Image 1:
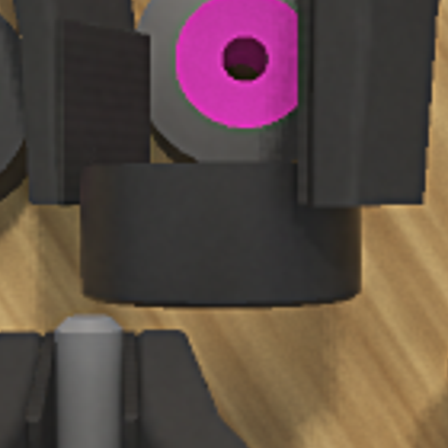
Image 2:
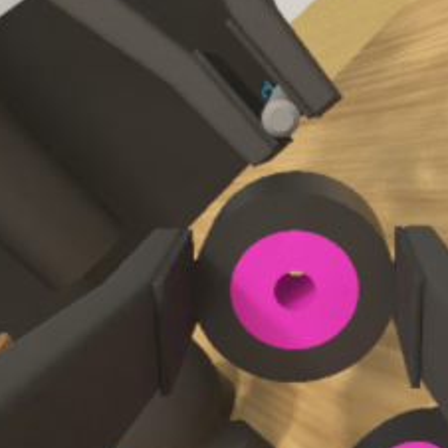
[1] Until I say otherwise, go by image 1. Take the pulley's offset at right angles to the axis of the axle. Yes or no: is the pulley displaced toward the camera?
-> No
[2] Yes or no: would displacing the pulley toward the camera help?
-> Yes
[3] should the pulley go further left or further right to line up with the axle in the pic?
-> further left
